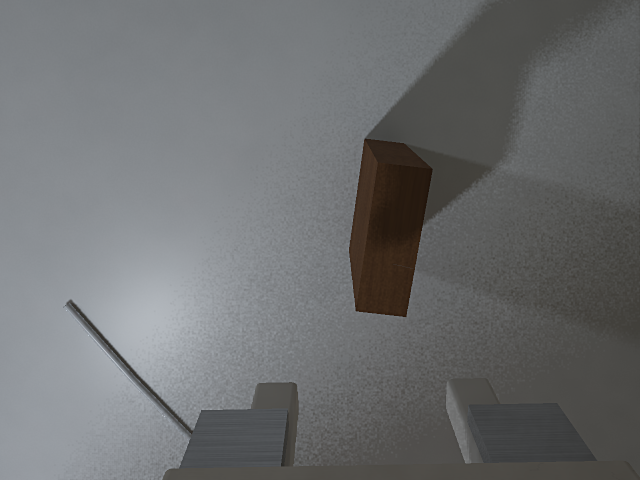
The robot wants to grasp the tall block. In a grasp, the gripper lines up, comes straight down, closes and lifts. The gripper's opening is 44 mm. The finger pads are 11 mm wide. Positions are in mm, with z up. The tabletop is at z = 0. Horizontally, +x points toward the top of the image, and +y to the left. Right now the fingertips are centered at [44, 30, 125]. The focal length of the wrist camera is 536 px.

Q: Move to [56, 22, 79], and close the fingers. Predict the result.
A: The fingers miss it, and close on air.
